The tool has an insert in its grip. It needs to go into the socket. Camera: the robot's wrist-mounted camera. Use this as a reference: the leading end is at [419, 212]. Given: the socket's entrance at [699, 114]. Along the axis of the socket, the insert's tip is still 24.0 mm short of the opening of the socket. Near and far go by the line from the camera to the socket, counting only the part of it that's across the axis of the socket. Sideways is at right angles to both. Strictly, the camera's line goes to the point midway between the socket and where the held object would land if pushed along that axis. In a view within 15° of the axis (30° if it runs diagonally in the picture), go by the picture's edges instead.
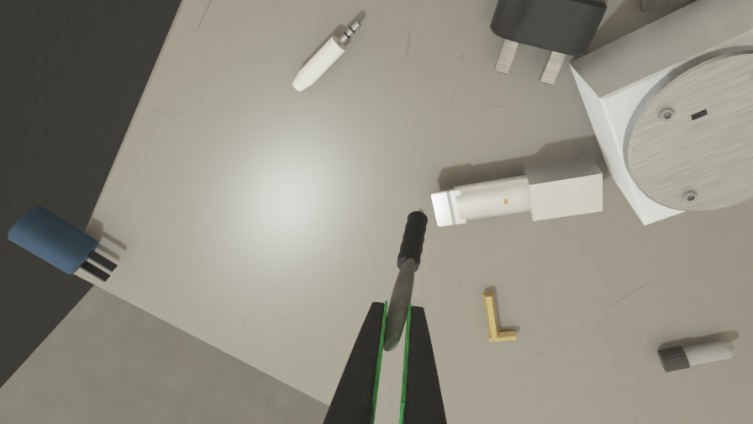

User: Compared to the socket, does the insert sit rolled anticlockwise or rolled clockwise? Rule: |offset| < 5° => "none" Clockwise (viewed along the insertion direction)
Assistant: anticlockwise
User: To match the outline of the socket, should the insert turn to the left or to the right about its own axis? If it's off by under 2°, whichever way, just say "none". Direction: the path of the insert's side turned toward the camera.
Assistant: right
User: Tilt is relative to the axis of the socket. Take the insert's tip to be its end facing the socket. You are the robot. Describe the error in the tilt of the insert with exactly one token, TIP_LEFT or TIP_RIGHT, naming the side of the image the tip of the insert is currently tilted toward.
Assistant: TIP_RIGHT
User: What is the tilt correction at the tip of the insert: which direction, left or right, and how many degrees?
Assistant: Left, 5°
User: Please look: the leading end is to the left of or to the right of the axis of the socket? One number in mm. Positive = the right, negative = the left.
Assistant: -105.1
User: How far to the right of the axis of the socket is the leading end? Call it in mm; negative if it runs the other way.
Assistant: -105.1
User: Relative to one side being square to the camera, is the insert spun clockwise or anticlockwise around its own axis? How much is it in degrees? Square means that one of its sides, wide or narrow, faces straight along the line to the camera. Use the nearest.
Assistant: clockwise, 19°
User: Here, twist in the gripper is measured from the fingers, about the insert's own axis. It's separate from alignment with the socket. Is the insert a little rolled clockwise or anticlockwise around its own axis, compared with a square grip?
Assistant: clockwise
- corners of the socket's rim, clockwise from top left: [690, 115], [706, 108], [707, 114], [692, 120]
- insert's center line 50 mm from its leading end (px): [399, 303]
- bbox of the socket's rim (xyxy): [690, 108, 707, 120]
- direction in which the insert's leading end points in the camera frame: [0.19, -0.55, 0.81]
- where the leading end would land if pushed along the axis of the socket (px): [420, 182]
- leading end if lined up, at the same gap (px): [733, 141]
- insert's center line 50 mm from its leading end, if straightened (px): [414, 302]
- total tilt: 5°
